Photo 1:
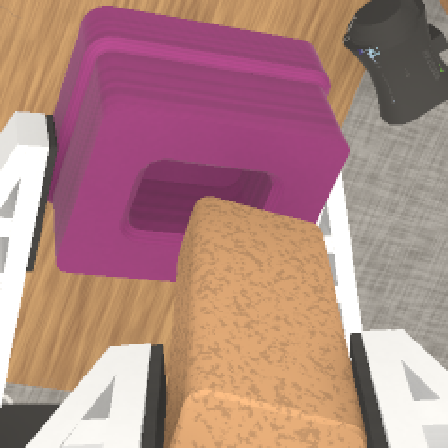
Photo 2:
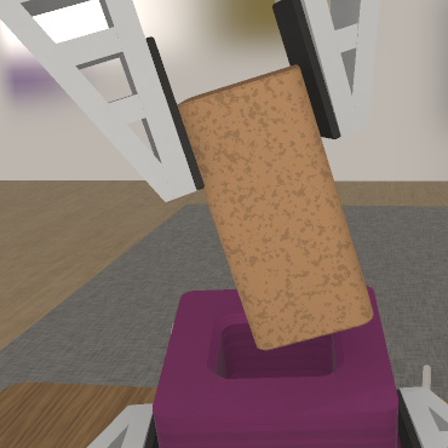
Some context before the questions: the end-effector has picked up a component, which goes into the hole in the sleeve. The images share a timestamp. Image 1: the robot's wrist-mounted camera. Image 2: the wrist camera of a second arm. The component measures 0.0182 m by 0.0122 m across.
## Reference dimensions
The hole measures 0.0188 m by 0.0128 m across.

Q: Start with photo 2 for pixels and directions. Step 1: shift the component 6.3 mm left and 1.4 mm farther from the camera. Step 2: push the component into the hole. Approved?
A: Not yet. Swing the component's back end 14 deg right and 13 deg closer to the camera, pivoting on its tip. Then make that move, and slide it straight in.
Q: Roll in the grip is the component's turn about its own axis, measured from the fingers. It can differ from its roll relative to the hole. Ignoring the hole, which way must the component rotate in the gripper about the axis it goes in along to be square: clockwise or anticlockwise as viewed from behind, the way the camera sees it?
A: anticlockwise
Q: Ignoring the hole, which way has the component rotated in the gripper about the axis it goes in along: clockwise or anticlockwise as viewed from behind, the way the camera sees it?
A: clockwise
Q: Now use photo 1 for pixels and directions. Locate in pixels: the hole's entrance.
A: x=202, y=207
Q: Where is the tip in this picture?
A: x=250, y=247
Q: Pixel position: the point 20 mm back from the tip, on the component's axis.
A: x=256, y=341
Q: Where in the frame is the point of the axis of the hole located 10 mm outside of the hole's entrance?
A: x=215, y=263
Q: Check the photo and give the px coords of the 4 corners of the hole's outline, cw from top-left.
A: x=150, y=164, x=280, y=180, x=250, y=247, x=124, y=234
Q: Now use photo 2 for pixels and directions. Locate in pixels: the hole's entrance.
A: x=275, y=342
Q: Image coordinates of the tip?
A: x=314, y=319
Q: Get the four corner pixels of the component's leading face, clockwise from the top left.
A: x=261, y=316, x=366, y=287, x=376, y=323, x=256, y=354
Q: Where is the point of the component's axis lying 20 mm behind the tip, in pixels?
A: x=276, y=200
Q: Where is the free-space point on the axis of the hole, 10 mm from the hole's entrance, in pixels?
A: x=272, y=291
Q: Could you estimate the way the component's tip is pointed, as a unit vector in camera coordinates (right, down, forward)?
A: [0.30, 0.94, 0.16]
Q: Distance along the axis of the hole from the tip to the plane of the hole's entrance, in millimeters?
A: 5.3 mm
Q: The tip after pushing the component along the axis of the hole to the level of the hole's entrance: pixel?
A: x=315, y=346
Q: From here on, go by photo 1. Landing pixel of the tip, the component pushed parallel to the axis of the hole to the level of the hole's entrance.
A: x=242, y=219
